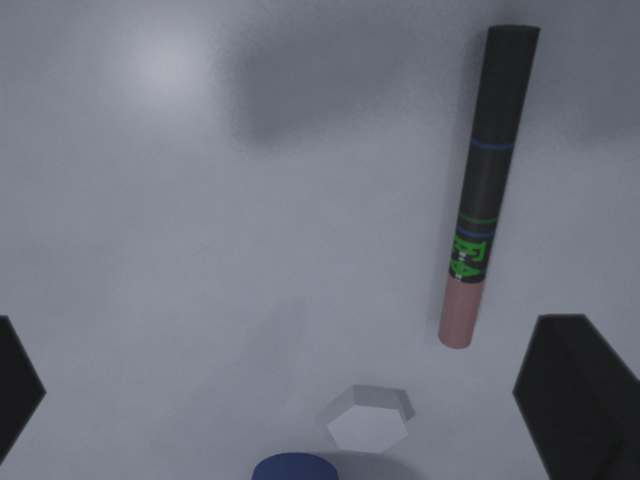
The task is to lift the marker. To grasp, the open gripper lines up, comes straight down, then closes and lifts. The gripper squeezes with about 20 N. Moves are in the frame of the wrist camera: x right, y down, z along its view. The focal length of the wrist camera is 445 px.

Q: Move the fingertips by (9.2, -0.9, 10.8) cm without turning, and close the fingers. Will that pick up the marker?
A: Yes.

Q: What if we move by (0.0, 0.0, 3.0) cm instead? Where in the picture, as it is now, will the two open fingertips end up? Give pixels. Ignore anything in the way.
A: (101, 327) and (472, 326)
